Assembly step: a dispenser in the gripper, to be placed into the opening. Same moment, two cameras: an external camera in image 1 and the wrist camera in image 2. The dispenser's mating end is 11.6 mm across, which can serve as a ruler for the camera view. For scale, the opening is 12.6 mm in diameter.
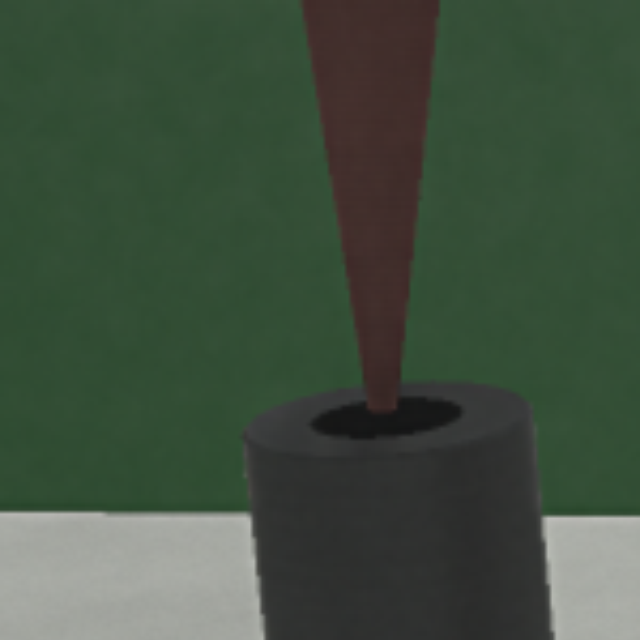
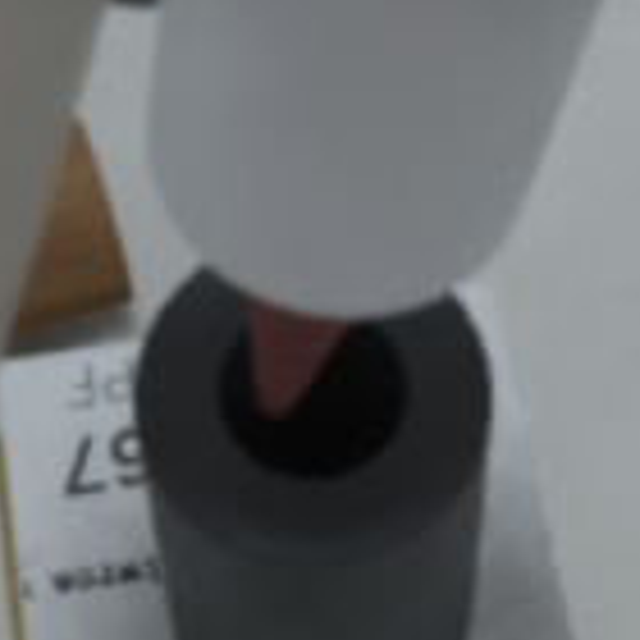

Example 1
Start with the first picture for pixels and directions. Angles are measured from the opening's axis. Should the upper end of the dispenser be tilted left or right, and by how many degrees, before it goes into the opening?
Left, 4 degrees
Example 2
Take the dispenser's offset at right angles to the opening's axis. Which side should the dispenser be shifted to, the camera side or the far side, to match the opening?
The far side, 2.6 mm.
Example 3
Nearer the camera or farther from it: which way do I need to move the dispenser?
Farther from it.
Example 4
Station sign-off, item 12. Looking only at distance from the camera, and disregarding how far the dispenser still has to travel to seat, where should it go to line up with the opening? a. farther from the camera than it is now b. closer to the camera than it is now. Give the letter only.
a
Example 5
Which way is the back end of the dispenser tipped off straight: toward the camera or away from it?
The back end is tipped away from the camera.
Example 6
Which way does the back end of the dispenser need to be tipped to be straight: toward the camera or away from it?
The back end needs to be tipped toward the camera.
